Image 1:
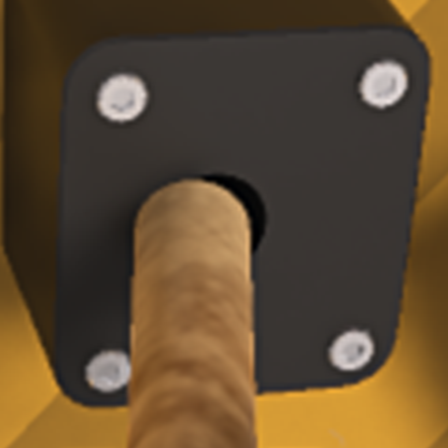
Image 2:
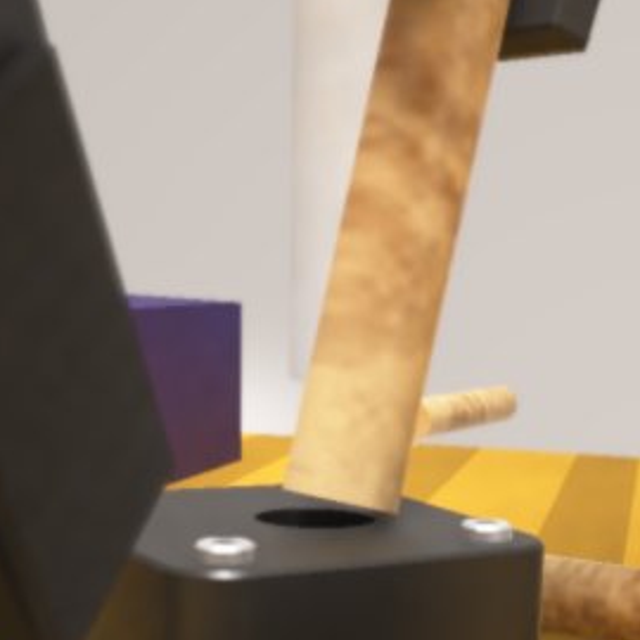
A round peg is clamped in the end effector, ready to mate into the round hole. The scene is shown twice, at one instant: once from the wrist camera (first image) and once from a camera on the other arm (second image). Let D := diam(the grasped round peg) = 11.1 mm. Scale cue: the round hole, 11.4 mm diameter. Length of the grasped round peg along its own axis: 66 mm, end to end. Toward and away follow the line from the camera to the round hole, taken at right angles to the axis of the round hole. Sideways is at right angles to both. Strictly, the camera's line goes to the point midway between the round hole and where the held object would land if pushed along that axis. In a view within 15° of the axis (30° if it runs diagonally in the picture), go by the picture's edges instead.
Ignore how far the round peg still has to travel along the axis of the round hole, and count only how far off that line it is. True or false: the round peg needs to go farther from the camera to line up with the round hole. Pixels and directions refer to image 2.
False

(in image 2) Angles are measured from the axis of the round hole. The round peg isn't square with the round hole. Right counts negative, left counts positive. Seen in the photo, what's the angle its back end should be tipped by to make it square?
11°

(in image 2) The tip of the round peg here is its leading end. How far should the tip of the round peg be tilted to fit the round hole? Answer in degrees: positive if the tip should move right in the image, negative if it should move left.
+11°

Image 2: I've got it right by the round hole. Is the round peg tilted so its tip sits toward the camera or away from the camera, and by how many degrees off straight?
Tip toward the camera, 10°

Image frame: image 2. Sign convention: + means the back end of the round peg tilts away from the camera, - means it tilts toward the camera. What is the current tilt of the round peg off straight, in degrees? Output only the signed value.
+10
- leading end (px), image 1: (192, 231)
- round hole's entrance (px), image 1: (211, 226)
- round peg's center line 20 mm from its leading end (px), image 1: (192, 345)
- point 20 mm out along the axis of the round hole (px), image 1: (267, 329)
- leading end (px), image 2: (340, 501)
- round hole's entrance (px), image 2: (315, 518)
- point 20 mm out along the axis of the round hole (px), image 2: (316, 308)
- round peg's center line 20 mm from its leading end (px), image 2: (383, 301)
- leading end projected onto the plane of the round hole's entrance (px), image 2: (340, 517)
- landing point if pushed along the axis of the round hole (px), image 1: (188, 223)

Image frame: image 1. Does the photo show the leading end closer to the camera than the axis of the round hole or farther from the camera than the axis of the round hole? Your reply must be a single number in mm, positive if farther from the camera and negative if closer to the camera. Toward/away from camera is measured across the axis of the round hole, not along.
-1.6

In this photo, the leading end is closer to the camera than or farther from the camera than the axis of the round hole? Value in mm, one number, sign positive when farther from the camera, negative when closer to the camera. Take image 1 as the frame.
-1.6
